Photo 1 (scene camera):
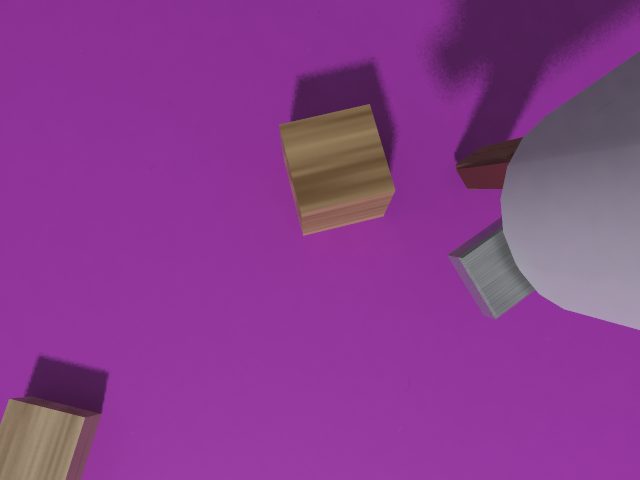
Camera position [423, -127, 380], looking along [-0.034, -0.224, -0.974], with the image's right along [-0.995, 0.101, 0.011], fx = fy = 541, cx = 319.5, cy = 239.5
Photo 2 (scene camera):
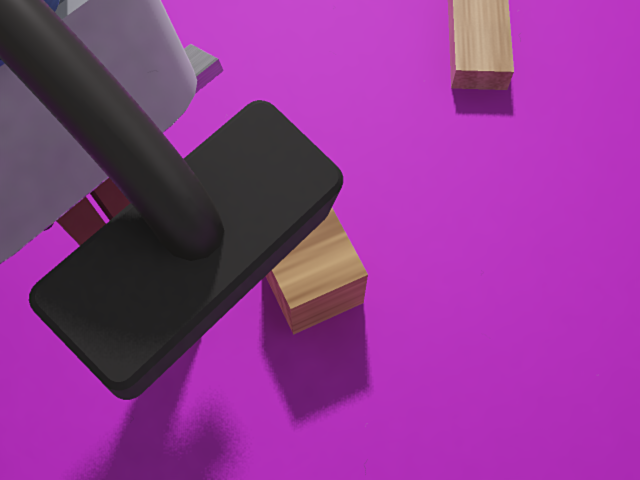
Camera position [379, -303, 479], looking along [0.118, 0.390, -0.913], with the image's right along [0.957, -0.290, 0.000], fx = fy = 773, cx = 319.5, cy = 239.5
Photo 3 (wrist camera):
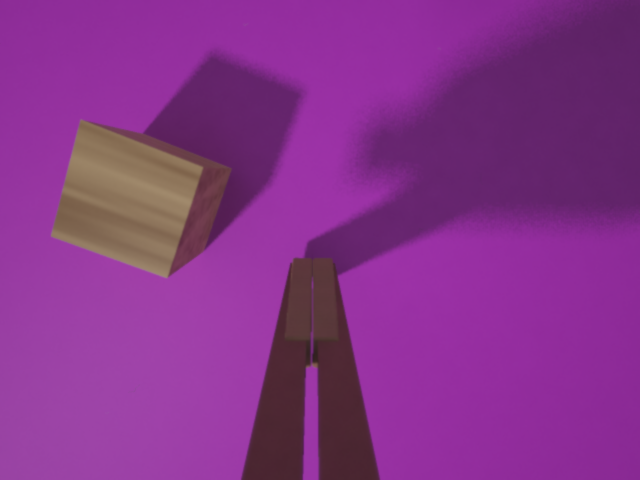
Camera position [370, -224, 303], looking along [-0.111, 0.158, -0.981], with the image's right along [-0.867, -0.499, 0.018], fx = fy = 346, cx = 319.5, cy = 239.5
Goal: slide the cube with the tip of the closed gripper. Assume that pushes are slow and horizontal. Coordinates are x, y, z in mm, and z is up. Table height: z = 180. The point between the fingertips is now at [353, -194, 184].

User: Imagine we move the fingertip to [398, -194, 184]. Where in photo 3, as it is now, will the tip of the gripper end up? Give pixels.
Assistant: [197, 209]

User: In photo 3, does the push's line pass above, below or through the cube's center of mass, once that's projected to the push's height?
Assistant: Through it

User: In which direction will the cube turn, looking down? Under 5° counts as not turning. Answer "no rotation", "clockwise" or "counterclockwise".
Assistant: no rotation

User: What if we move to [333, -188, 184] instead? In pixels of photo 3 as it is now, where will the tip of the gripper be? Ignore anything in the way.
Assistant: [351, 313]
